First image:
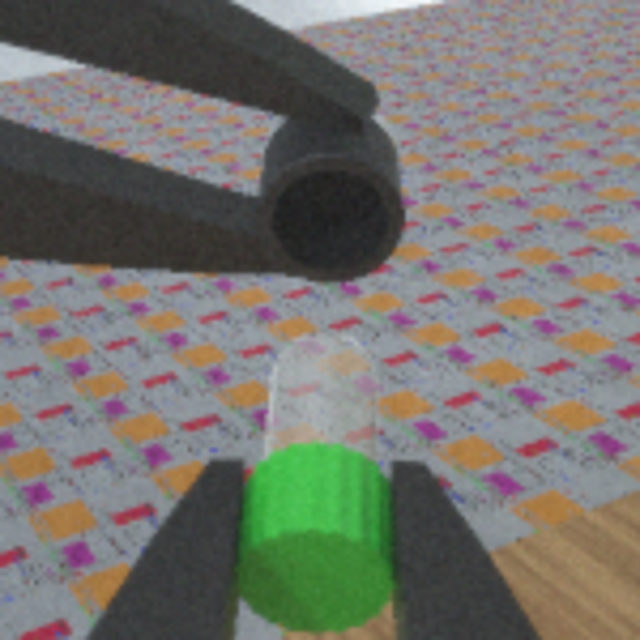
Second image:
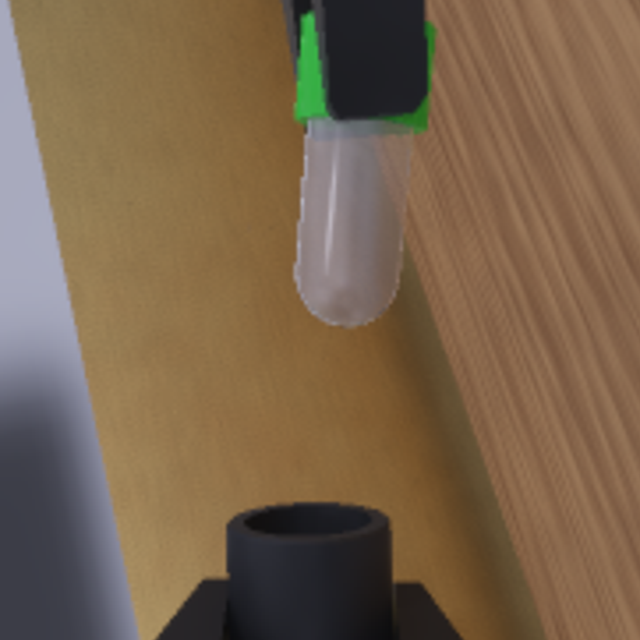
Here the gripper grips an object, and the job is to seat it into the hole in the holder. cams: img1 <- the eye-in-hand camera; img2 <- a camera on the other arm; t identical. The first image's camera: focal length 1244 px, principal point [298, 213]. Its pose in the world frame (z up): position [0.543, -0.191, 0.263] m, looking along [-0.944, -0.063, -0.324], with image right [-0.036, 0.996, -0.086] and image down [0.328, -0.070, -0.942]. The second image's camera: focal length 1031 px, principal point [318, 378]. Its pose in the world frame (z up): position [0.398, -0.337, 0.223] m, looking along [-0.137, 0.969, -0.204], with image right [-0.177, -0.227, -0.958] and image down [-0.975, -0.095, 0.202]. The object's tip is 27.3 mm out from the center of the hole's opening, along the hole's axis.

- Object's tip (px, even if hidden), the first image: [325, 349]
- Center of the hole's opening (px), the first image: [330, 221]
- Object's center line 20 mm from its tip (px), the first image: [320, 452]
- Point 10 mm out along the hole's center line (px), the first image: [330, 253]
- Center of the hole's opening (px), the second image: [308, 520]
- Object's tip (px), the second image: [343, 325]
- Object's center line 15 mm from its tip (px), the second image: [352, 216]
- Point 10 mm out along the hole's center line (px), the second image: [306, 450]
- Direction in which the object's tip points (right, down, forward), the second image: [-0.08, 0.99, 0.12]
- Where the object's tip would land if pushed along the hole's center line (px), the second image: [347, 518]
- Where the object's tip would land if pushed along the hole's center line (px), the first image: [326, 251]

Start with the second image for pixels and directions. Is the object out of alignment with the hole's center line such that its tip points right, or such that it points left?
Left

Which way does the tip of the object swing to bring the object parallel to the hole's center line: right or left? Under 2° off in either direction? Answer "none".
Right

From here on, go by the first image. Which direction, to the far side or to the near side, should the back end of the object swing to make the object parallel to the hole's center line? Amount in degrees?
6.0° to the near side

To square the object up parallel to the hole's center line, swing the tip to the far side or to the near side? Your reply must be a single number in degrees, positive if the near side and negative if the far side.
-6.0

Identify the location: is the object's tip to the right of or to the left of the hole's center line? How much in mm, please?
1 mm left
